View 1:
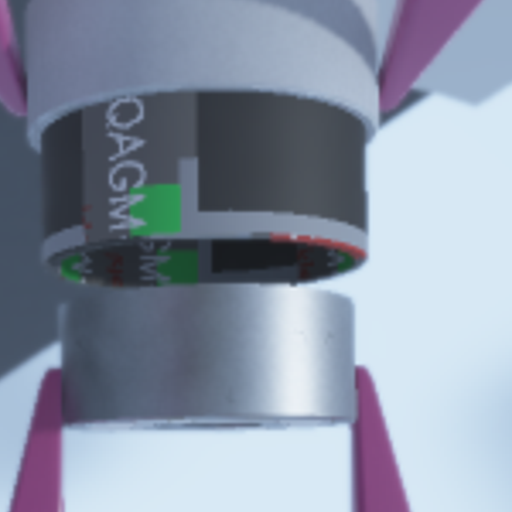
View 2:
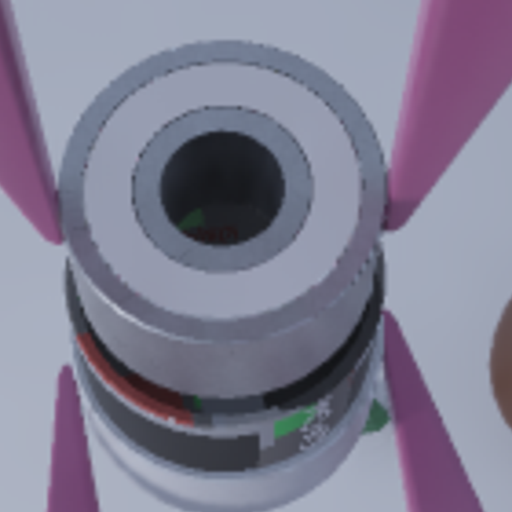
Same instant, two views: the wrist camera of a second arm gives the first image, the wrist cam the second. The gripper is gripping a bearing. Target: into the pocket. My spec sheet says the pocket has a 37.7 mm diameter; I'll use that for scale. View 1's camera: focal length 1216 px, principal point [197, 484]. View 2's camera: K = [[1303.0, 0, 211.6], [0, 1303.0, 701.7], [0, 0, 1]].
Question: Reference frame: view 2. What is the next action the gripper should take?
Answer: It's lined up and straight, so push it straight in.
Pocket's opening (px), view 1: [206, 268]
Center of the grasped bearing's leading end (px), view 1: [206, 307]
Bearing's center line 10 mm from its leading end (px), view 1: [208, 386]
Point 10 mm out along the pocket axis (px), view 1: [207, 347]
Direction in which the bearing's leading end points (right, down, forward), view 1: [-0.02, -1.00, 0.00]
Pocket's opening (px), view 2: [224, 275]
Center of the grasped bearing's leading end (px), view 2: [224, 255]
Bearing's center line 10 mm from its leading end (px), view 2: [222, 211]
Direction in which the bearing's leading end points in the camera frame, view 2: [0.02, 0.16, 0.99]
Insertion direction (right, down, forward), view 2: [0.02, 0.16, 0.99]
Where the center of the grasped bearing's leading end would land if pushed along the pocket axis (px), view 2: [224, 275]
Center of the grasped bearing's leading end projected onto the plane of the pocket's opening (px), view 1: [206, 268]
